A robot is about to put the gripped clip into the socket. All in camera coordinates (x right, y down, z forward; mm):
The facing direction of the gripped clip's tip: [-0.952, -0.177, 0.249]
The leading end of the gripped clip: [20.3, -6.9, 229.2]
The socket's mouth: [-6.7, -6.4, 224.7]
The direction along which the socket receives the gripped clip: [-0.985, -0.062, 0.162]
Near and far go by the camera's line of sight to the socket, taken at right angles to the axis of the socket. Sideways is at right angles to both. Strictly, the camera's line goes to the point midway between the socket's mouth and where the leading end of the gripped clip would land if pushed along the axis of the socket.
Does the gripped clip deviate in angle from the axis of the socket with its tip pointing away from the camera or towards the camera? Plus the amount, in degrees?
5° away
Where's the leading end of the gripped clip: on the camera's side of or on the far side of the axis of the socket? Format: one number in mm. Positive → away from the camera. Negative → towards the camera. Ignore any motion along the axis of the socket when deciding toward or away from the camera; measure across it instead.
8.9
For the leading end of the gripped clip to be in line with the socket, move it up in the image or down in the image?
down
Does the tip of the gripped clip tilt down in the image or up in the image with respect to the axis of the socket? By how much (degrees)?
7° up
